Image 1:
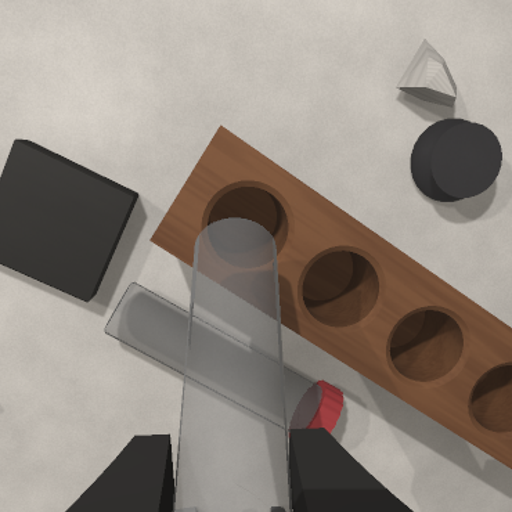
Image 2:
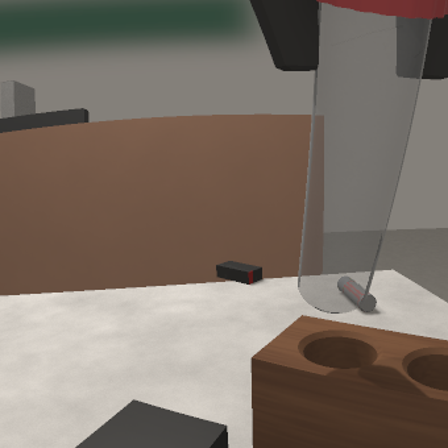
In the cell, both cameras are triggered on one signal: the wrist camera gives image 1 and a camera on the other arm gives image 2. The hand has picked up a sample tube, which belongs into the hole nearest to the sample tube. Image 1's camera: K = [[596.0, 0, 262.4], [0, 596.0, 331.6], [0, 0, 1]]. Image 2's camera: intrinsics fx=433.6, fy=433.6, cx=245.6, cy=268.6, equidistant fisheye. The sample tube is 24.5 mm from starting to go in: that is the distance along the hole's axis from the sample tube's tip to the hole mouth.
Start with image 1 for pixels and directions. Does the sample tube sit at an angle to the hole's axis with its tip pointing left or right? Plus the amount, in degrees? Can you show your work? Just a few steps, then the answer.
Tip at (235, 248)
50 mm back along its center line: (234, 385)
If it were straight, that would be at (241, 281)
The difference has a component of 7.9 px left
At about 4.47 px/mm, that's 7.9 / 4.47 = 1.8 mm
Its rear end leans asin(1.8 / 50) = 2° that way, so its tip points right
=> 2° right
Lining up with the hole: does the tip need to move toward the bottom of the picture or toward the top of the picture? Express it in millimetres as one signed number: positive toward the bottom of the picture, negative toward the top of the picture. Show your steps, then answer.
Tip at (235, 248), hole at (248, 228)
Gap along the axis ≈ 24.5 mm
Pushed straight in, it lands at (233, 238)
Its miss has a component of 9.8 px toward the bottom of the picture
Scale that way ≈ 3.04 px/mm
Offset = 9.8 / 3.04 = 3.2 mm
=> -3.2
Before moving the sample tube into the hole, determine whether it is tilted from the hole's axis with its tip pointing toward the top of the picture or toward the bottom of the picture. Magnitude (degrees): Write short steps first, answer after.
Tip at (235, 248)
50 mm back along its center line: (234, 385)
If it were straight, that would be at (241, 281)
The difference has a component of 112.9 px toward the bottom of the picture
At about 4.29 px/mm, that's 112.9 / 4.29 = 26.3 mm
Its rear end leans asin(26.3 / 50) = 32° that way, so its tip points toward the top of the picture
=> 32° up
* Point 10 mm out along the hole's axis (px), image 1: (249, 232)
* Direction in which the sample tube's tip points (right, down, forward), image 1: [-0.02, -0.74, 0.67]
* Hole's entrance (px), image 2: (340, 347)
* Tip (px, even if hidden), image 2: (333, 286)
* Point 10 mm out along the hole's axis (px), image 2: (342, 322)
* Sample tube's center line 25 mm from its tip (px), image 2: (343, 231)
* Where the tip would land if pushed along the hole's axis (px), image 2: (329, 352)
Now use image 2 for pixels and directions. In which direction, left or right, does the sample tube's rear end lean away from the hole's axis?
Right
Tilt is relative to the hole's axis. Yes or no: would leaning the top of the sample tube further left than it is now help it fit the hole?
yes
